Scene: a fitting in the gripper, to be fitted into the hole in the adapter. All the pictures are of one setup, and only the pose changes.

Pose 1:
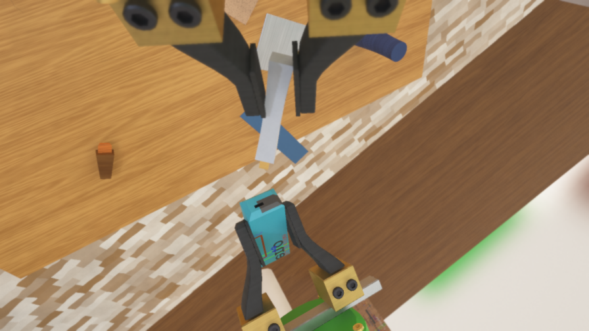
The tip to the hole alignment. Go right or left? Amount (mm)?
left, 5.0 mm

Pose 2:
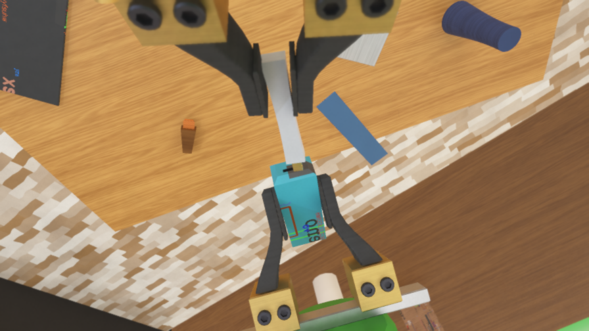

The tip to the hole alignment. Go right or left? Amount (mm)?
left, 4.2 mm

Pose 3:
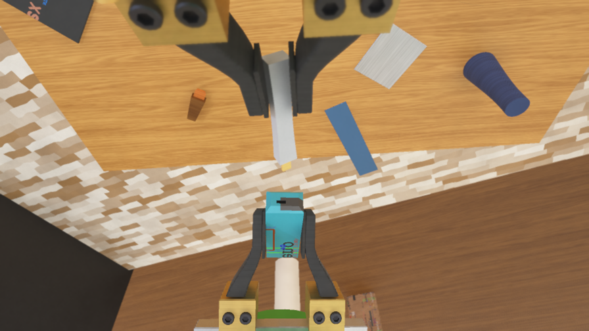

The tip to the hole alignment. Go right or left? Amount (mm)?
left, 1.7 mm

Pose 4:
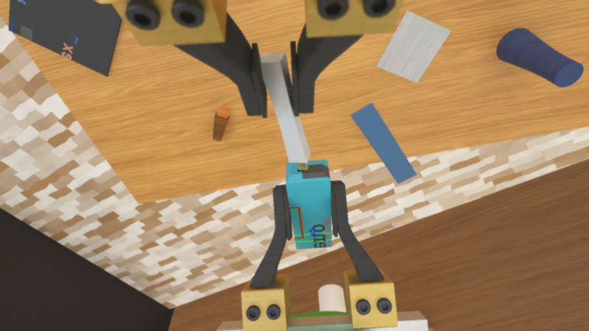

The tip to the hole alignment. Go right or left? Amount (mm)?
left, 0.2 mm

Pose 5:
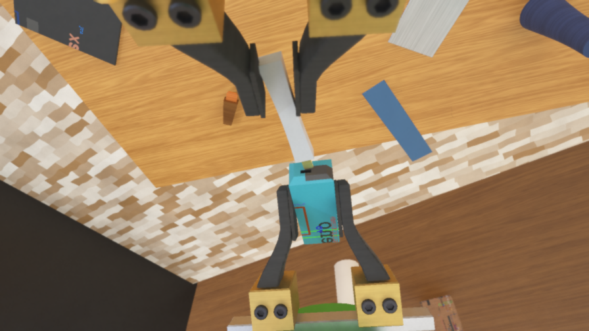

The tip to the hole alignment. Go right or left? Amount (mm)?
left, 1.5 mm

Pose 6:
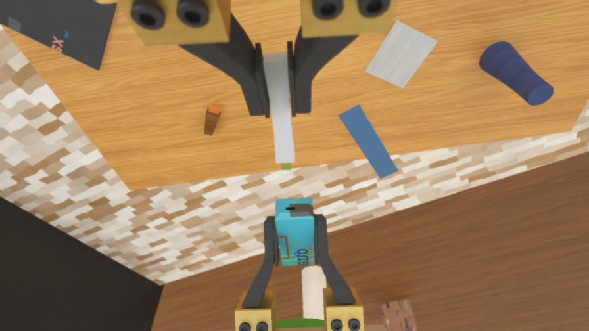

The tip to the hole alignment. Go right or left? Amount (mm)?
0.0 mm

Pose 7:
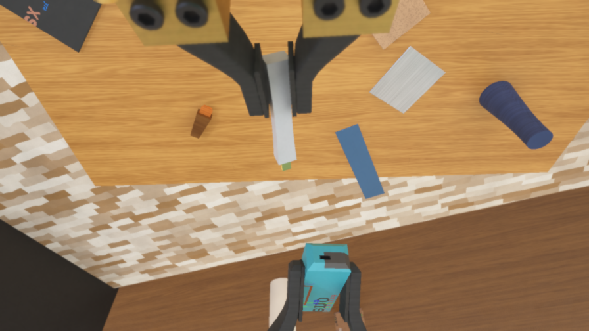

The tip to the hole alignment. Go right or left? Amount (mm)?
right, 23.5 mm

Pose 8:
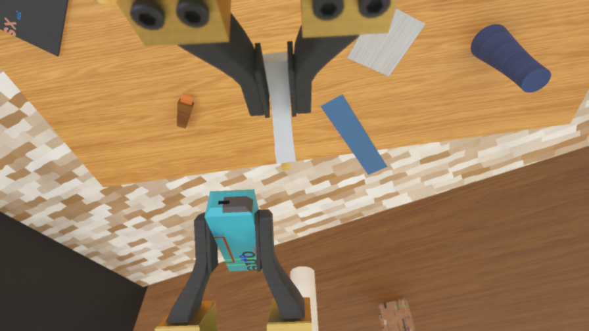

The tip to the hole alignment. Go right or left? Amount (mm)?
left, 26.7 mm
